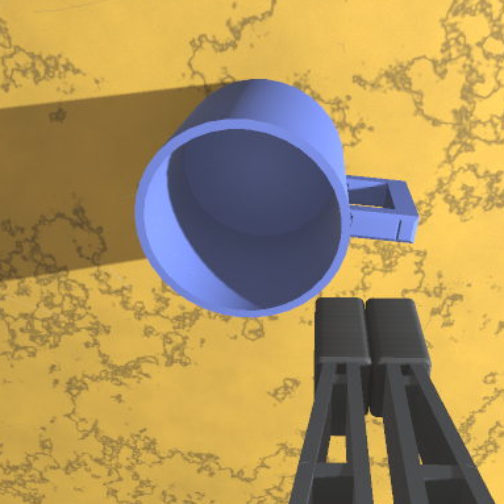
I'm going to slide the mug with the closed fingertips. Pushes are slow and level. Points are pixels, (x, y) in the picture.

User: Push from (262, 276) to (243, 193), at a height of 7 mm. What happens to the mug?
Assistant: It slides, and turns clockwise by about 15° (seen from above).
